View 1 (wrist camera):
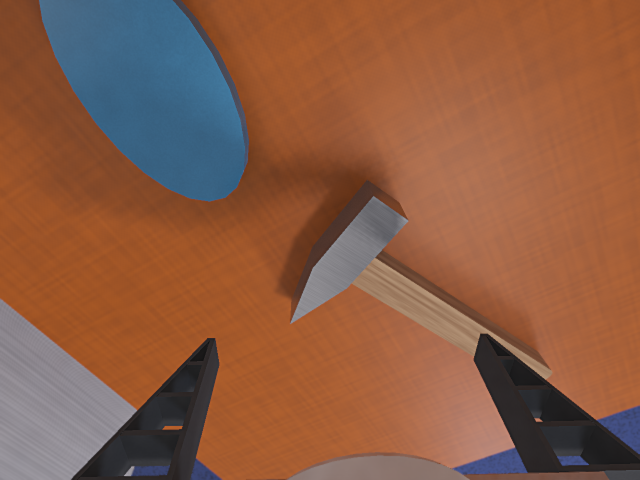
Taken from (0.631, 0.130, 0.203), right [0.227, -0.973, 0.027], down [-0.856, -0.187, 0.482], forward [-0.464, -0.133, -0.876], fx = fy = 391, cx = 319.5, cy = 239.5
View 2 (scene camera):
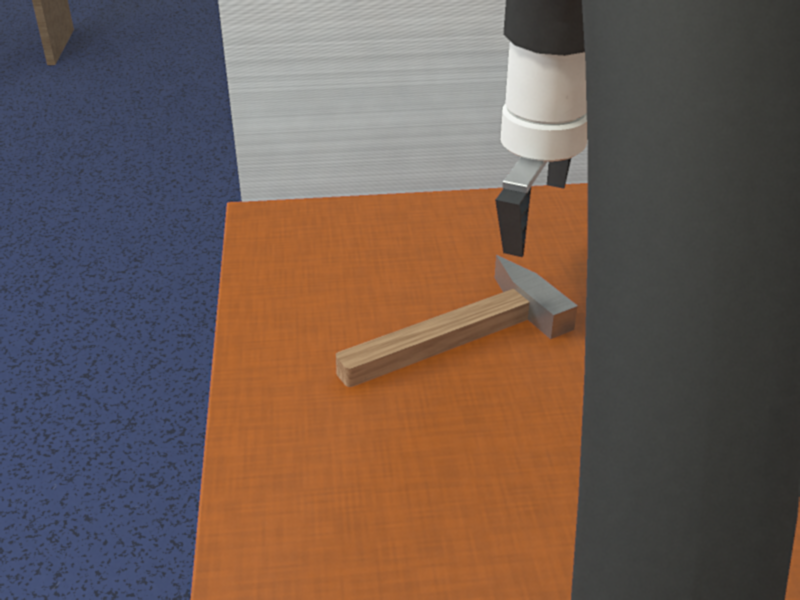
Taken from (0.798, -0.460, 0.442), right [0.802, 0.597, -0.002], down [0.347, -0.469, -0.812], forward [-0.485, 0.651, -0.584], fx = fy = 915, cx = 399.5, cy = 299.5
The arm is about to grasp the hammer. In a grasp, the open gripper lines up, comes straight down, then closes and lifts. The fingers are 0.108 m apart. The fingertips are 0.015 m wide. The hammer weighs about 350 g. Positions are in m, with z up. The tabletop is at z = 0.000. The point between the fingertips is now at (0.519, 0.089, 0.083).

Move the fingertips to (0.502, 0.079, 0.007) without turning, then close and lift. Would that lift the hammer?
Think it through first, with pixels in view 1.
Open fingertips: (256, 281) and (433, 279)
Their height above the table: 0.007 m
Way in: a finger hits the hammer at (436, 299).
Answer: No.
